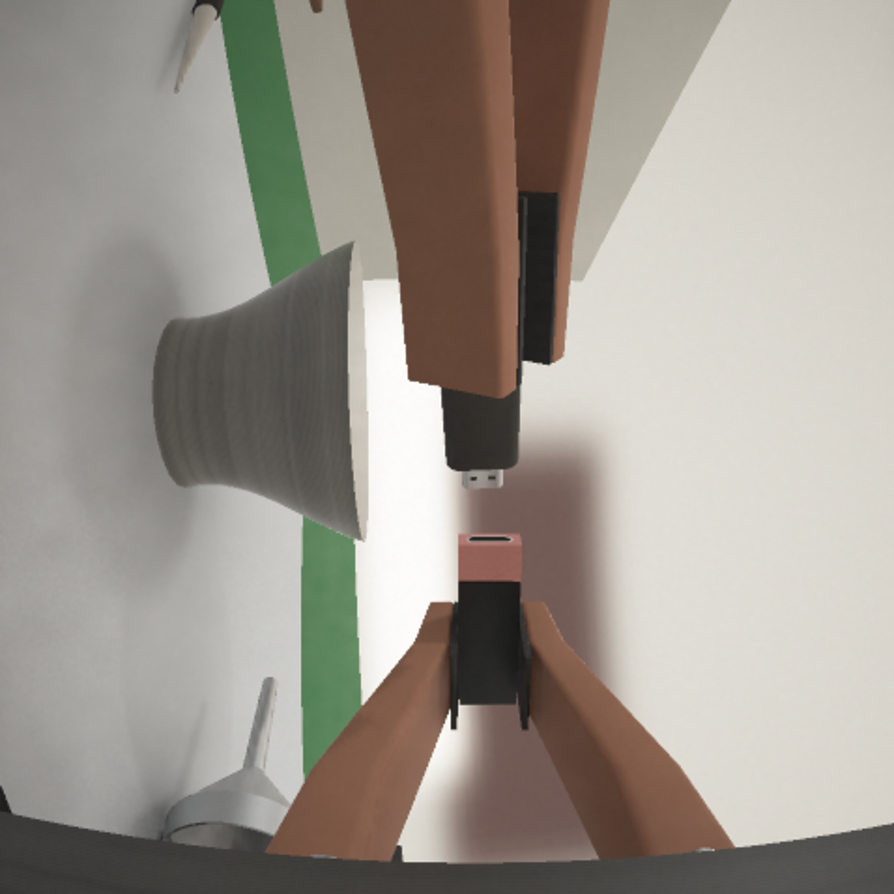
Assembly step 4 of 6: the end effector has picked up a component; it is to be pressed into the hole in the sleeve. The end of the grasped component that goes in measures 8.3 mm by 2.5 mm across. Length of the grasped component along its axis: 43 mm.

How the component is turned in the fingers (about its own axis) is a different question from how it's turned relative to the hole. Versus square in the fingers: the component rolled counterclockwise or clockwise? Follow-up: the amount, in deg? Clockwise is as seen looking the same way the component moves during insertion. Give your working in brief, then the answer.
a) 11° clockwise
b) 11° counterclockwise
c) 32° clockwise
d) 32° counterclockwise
Across its tip, its midline runs from x=462, y=485 to x=502, y=484
Square in the fingers, that would run from x=465, y=477 to x=500, y=491
So it's rolled about 32° counterclockwise
Final answer: d
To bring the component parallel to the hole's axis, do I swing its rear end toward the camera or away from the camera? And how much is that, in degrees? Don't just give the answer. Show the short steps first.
If it were straight, the component would be seen about 75° from end-on
It's seen about 43° from end-on
Its rear end leans 75 - 43 = 32° toward the camera, so its tip points away from the camera
Final answer: away, 32°
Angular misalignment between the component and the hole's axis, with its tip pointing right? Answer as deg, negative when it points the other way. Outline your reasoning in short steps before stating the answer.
Tip at x=482, y=484
20 mm back along its center line: x=481, y=410
If it were straight, that would be at x=483, y=387
The difference has a component of 1.9 px left
At about 5.25 px/mm, that's 1.9 / 5.25 = 0.4 mm
Its rear end leans asin(0.4 / 20) = 1° that way, so its tip points right
Final answer: +1
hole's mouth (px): x=489, y=539
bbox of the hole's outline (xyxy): [468, 536, 510, 541]
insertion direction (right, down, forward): [-0.01, 0.93, 0.36]
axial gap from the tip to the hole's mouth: 12.1 mm
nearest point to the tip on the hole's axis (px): x=490, y=484
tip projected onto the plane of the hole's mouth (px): x=482, y=540
